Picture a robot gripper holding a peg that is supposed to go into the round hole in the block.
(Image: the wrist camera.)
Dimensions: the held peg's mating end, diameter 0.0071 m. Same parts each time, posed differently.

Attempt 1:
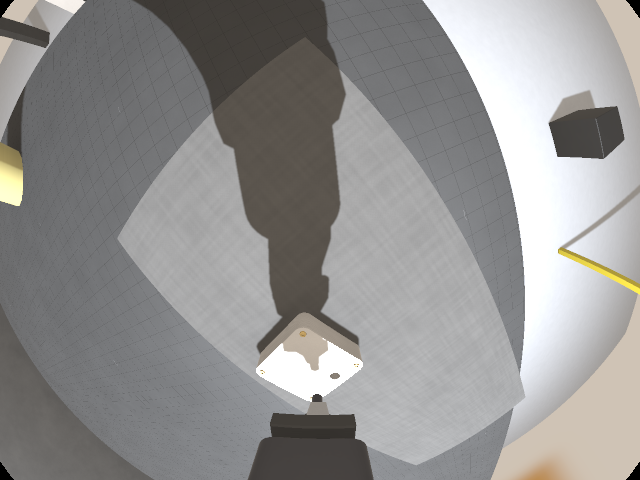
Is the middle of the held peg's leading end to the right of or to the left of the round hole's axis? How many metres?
Left, 0.0133 m

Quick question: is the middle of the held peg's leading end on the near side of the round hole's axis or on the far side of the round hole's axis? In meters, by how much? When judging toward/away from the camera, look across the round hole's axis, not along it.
Far side, 0.0001 m
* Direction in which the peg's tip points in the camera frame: [-0.01, 0.00, 1.00]
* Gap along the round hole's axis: 0.0203 m

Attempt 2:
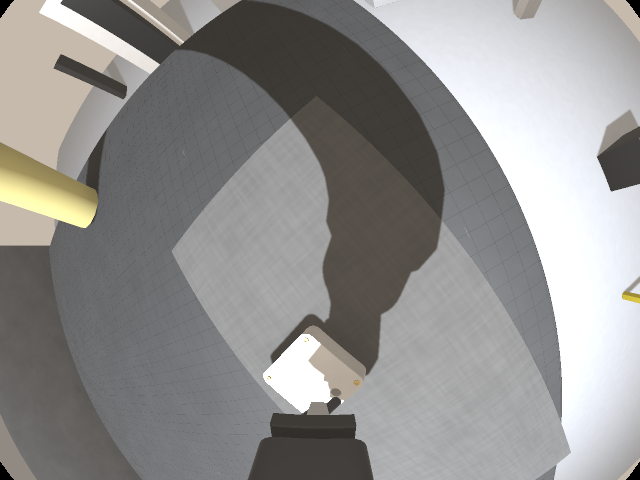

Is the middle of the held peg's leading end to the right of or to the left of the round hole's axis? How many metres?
Right, 0.0027 m

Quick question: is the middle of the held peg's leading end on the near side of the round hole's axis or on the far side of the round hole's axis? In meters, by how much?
Near side, 0.0053 m
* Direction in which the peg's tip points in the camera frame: [0.56, 0.02, 0.83]
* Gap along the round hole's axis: 0.0160 m

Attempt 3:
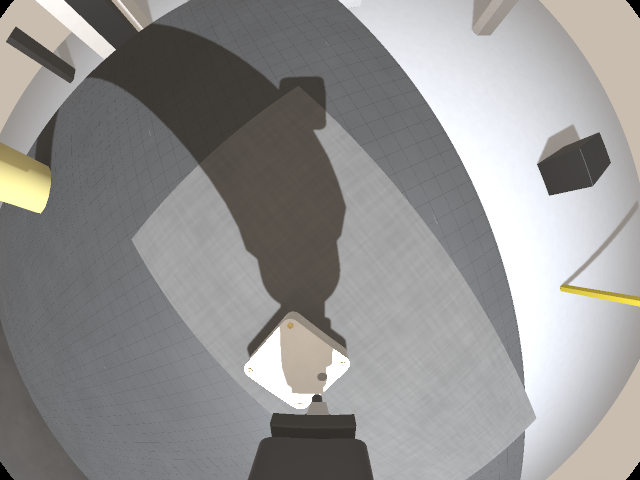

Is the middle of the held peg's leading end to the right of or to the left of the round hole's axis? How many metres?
Left, 0.0037 m

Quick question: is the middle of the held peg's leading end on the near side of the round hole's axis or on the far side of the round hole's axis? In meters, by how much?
Far side, 0.0070 m
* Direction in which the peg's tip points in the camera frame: [-0.01, 0.01, 1.00]
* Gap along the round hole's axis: 0.0179 m

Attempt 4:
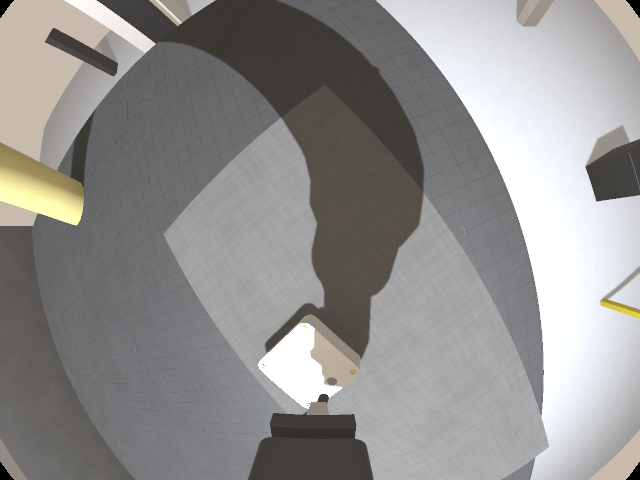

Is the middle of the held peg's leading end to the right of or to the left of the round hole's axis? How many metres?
Left, 0.0023 m

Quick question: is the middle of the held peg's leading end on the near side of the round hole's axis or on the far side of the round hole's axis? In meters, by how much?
Far side, 0.0005 m
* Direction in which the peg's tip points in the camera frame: [0.19, -0.02, 0.98]
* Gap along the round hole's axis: 0.0204 m

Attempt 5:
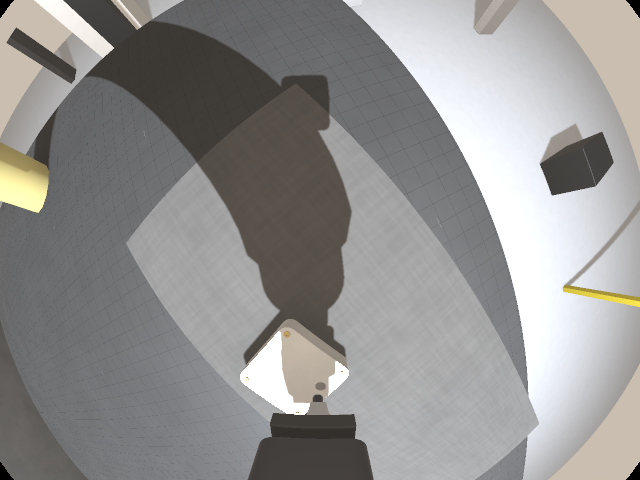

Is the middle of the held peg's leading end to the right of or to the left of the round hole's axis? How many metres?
Left, 0.0016 m

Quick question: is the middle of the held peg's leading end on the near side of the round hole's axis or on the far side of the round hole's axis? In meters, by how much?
Far side, 0.0034 m
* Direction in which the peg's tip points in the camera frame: [0.01, 0.01, 1.00]
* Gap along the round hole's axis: 0.0099 m

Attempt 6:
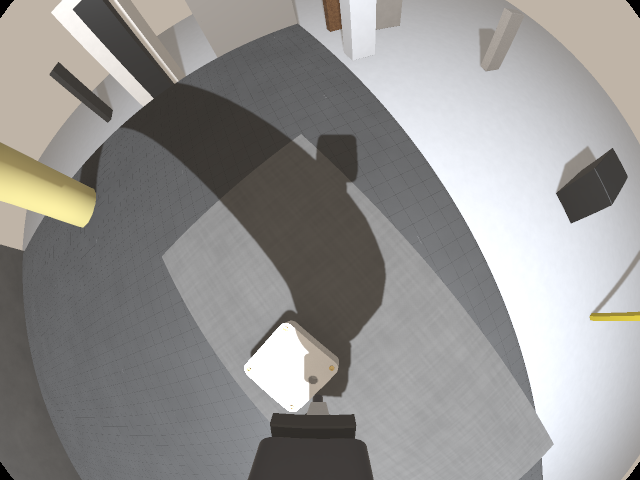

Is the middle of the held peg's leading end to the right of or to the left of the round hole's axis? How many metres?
Right, 0.0085 m
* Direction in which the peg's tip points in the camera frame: [0.01, 0.01, 1.00]
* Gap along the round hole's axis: 0.0293 m

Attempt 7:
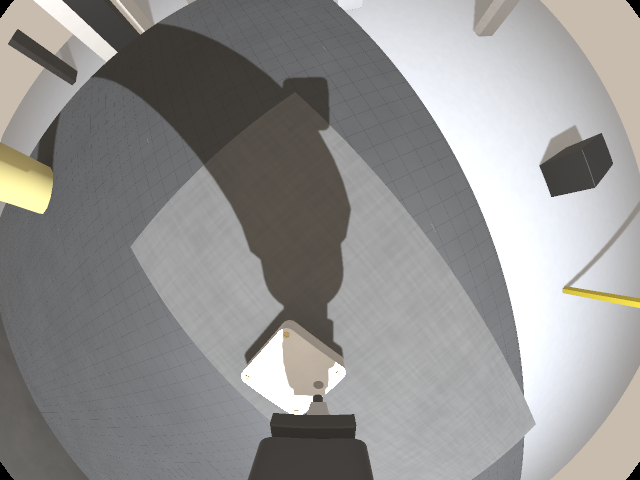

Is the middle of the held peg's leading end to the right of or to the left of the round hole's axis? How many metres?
Left, 0.0001 m

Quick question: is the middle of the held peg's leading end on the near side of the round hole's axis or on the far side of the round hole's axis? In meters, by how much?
Far side, 0.0002 m
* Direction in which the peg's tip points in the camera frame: [0.01, 0.01, 1.00]
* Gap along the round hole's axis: 0.0166 m

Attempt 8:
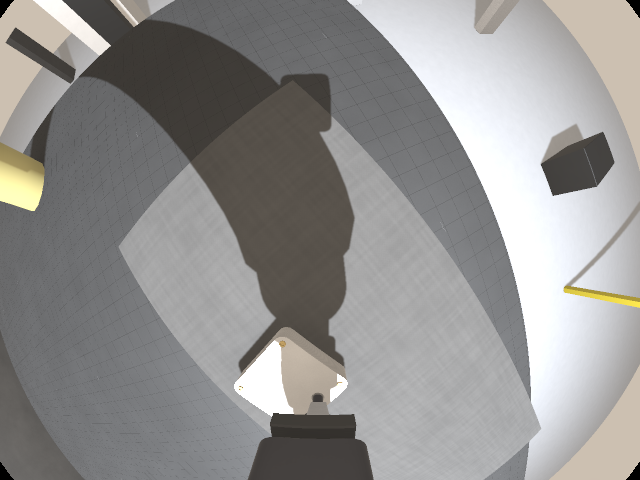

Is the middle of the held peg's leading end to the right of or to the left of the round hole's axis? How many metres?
0.0000 m

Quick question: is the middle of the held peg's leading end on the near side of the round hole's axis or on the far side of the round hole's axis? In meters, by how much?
0.0000 m
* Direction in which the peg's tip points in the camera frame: [0.01, 0.01, 1.00]
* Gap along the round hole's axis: 0.0008 m
